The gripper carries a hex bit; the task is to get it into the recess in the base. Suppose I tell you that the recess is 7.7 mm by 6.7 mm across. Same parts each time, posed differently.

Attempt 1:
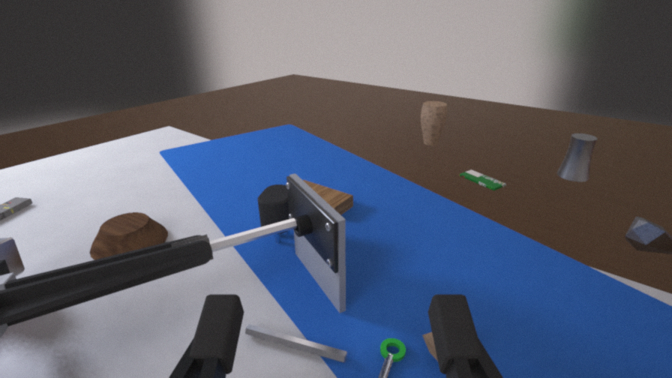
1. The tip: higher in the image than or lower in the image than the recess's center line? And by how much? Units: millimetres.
3.2 mm higher
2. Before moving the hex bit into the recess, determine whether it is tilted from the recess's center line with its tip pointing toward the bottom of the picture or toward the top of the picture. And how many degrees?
0°
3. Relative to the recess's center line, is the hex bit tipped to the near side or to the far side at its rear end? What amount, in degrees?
1° to the far side
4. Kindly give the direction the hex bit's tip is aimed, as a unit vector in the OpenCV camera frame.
[0.89, -0.22, 0.40]

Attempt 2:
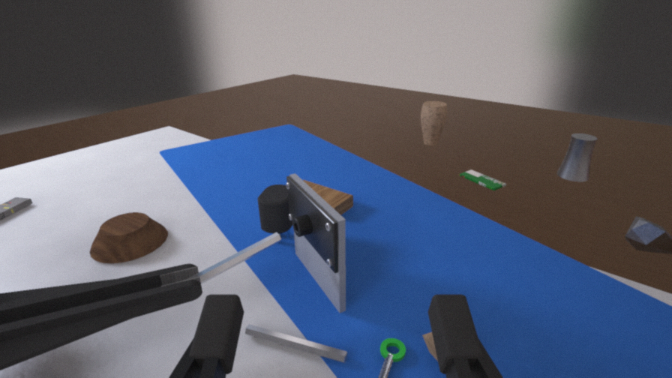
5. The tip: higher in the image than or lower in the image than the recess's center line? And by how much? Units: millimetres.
2.8 mm lower
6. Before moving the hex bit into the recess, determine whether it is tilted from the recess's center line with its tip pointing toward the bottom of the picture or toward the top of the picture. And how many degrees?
11° up
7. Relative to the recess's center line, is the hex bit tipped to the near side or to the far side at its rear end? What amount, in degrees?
4° to the near side
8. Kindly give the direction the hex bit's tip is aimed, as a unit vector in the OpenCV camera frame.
[0.78, -0.39, 0.49]

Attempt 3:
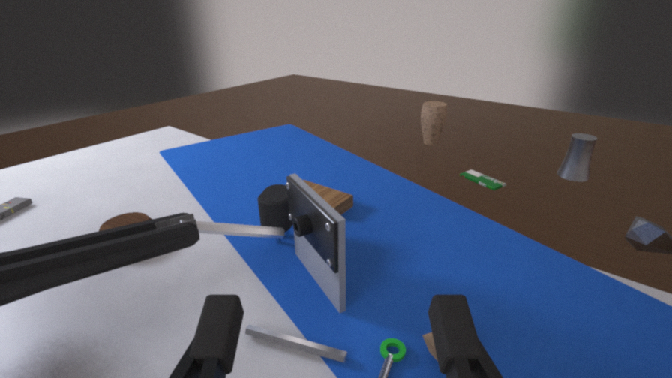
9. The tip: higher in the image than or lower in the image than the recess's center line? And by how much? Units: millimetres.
1.2 mm lower
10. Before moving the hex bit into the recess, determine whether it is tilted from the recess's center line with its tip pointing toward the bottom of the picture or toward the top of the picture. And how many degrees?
18° down
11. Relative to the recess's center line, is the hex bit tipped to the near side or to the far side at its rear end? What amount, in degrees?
13° to the near side
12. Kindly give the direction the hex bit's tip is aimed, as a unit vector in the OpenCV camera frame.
[0.82, 0.13, 0.55]

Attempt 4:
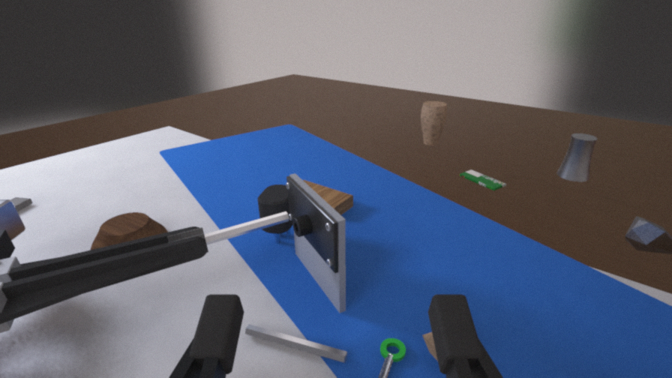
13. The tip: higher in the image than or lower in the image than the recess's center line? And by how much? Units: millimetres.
9.6 mm higher
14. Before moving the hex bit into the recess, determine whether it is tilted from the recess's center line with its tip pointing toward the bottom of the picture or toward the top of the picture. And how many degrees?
1° up
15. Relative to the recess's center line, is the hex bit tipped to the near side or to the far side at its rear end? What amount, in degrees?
1° to the near side
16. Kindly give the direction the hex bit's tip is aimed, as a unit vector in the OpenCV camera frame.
[0.87, -0.23, 0.44]

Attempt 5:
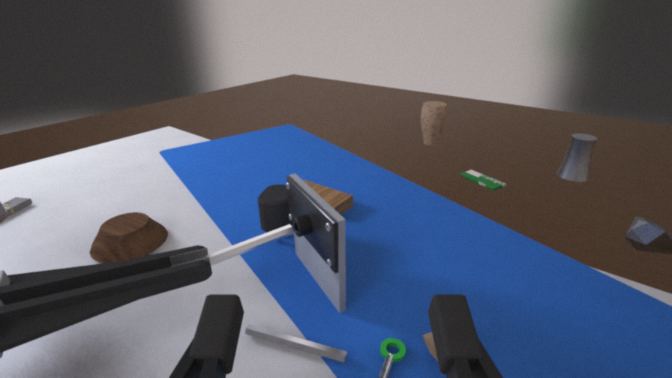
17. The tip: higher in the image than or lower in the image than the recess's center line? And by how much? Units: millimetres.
0.1 mm lower
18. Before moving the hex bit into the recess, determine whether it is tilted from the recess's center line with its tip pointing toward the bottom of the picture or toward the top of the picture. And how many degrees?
4° up
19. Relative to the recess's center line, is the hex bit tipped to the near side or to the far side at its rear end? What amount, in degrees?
4° to the near side
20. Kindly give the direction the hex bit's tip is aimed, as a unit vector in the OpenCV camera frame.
[0.82, -0.28, 0.49]

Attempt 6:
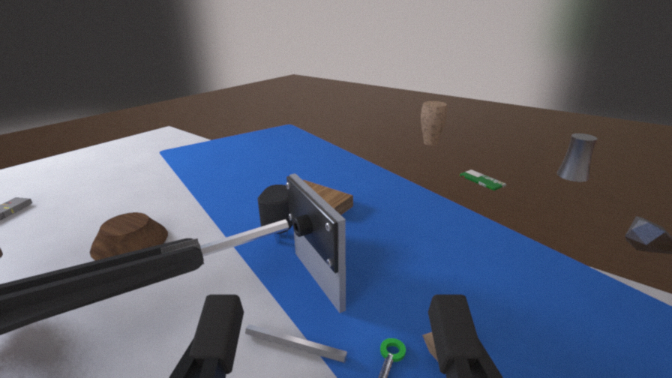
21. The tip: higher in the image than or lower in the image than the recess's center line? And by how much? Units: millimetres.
3.9 mm higher
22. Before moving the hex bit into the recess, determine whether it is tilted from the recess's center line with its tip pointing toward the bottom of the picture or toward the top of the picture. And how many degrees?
2° up
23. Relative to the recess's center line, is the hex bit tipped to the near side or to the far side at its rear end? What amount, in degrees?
1° to the near side
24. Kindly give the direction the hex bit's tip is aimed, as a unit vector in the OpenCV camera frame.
[0.87, -0.25, 0.43]

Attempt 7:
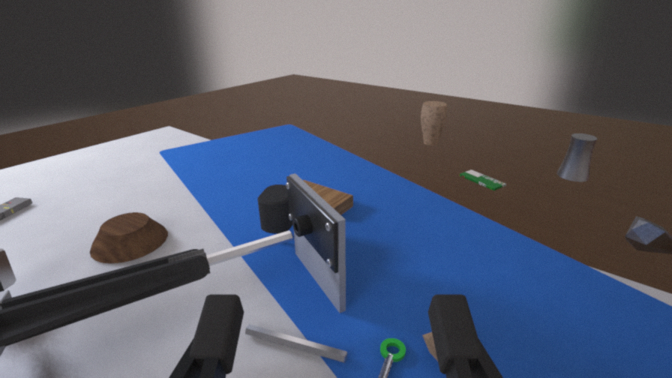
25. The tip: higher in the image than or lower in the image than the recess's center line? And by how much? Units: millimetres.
4.3 mm lower
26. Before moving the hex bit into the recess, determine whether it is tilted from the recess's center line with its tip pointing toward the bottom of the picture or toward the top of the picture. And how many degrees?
0°
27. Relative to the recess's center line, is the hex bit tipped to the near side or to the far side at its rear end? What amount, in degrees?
1° to the near side
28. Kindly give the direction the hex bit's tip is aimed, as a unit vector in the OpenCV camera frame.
[0.87, -0.23, 0.43]

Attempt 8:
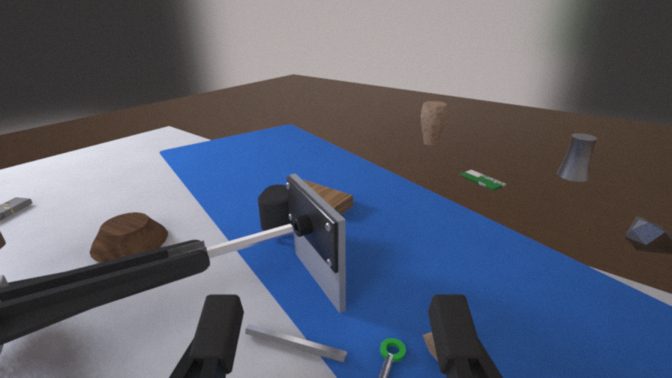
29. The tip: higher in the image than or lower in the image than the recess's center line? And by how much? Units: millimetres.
0.0 mm
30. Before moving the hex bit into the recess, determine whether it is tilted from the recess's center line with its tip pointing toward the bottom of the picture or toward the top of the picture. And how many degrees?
0°
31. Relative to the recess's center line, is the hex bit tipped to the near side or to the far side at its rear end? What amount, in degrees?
0°
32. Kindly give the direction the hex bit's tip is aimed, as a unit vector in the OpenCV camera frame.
[0.88, -0.22, 0.42]
